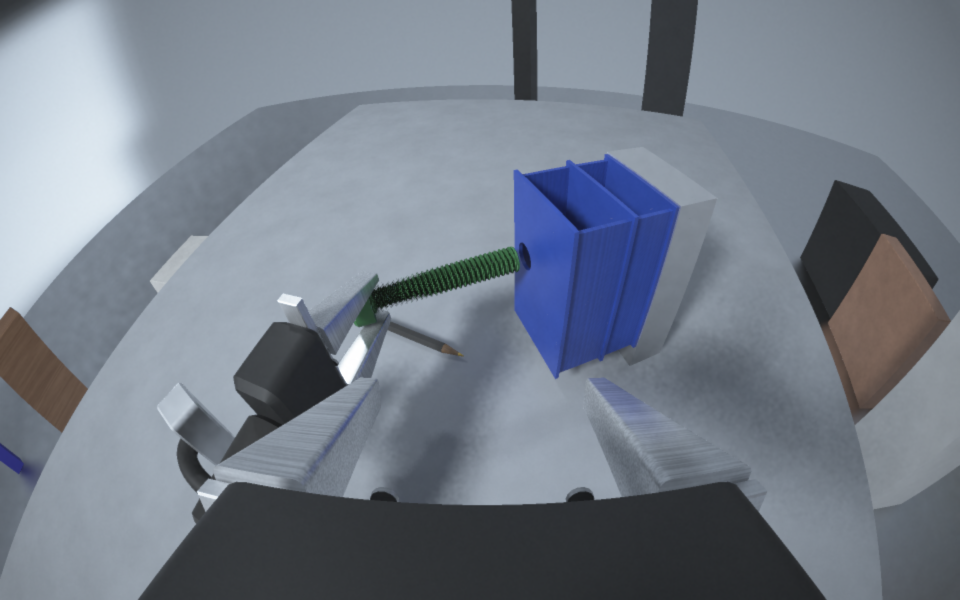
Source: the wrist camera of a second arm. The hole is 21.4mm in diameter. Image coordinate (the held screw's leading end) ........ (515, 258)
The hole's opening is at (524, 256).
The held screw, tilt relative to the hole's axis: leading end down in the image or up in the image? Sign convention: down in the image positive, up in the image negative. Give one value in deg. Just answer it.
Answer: 0
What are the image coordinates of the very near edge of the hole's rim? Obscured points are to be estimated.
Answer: (529, 255)
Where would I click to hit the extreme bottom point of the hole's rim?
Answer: (528, 270)
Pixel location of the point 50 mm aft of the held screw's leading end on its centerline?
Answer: (449, 277)
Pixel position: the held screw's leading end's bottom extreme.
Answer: (518, 270)
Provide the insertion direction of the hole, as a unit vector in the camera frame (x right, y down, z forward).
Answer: [0.94, -0.28, 0.21]
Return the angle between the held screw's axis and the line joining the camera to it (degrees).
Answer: 72 deg
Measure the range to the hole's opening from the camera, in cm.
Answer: 29.5 cm
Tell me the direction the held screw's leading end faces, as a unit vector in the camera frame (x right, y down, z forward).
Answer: [0.94, -0.28, 0.21]
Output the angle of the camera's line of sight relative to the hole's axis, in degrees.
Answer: 70 deg
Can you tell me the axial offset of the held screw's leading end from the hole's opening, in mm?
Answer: 7.9 mm
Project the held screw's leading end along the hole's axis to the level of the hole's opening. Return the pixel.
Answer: (524, 256)
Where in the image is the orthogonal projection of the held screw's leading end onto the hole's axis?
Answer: (514, 259)
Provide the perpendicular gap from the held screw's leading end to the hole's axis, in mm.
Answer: 0.6 mm
